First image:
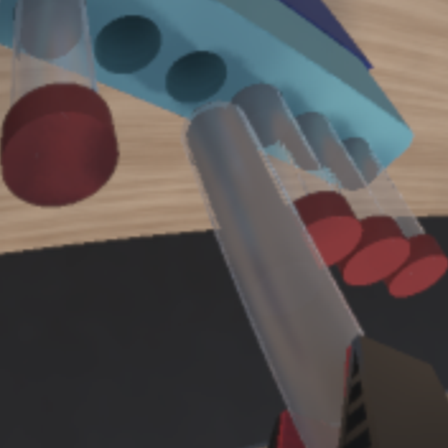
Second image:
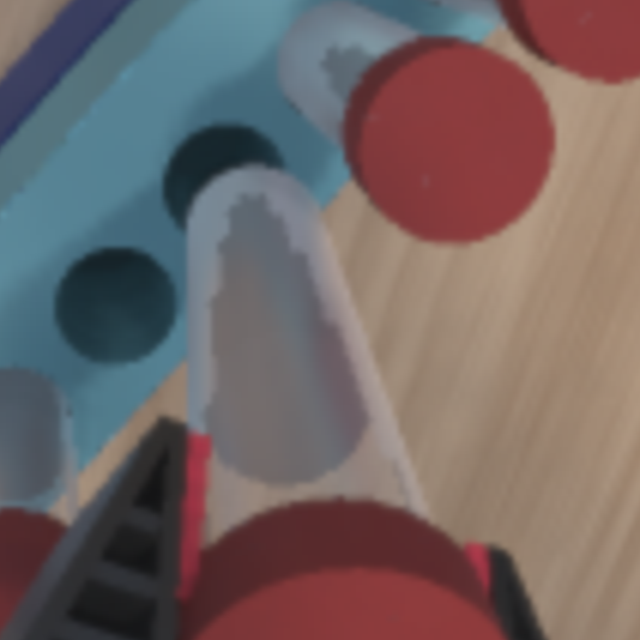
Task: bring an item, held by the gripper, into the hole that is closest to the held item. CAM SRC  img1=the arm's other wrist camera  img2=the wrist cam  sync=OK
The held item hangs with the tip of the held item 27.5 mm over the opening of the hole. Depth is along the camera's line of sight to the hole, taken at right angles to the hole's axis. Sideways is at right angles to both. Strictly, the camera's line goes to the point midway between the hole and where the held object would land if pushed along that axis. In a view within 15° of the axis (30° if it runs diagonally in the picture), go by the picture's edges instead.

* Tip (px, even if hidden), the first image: (213, 129)
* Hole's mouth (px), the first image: (196, 77)
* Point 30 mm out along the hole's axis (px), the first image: (217, 132)
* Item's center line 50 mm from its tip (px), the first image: (262, 237)
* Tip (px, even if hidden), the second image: (254, 232)
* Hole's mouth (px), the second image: (225, 185)
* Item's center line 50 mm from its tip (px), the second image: (275, 349)
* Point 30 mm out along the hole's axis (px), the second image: (253, 232)
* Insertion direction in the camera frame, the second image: [-0.28, -0.36, 0.89]
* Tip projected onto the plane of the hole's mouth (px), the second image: (229, 189)
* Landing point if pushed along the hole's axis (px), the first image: (194, 79)

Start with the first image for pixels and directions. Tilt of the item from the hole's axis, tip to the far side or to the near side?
Far side

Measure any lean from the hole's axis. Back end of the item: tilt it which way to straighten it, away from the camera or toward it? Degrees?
Away from the camera, 6°
